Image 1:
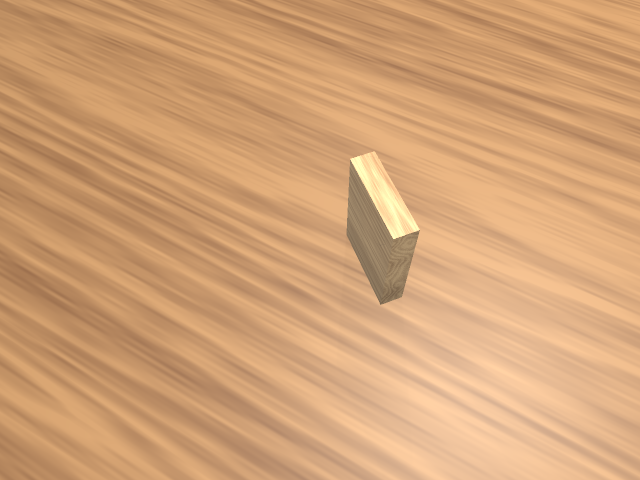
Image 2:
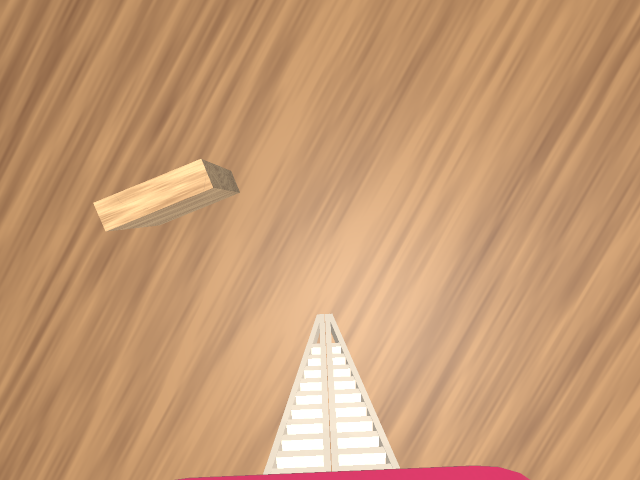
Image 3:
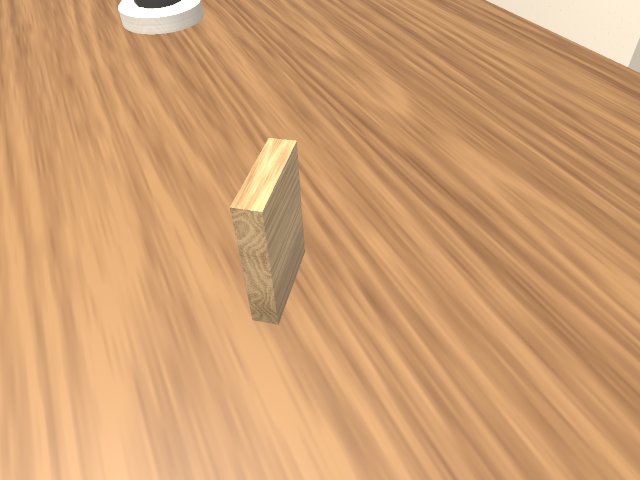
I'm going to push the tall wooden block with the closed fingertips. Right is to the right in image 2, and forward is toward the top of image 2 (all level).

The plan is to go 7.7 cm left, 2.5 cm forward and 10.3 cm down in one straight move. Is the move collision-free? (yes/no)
yes
